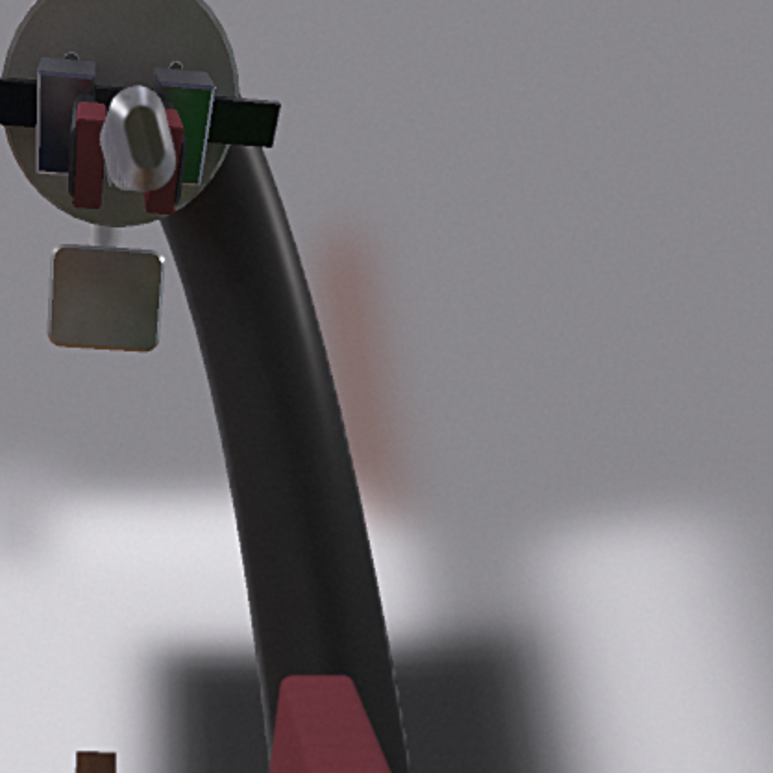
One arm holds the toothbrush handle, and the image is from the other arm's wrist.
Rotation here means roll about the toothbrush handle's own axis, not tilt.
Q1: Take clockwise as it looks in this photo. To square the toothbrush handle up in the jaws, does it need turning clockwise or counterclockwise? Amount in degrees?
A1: Clockwise, 21 deg
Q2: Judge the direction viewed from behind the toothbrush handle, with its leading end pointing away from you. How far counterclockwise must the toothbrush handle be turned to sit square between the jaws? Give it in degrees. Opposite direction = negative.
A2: +21
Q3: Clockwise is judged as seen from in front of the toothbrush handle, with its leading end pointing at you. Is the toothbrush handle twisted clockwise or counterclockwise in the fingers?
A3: Counterclockwise
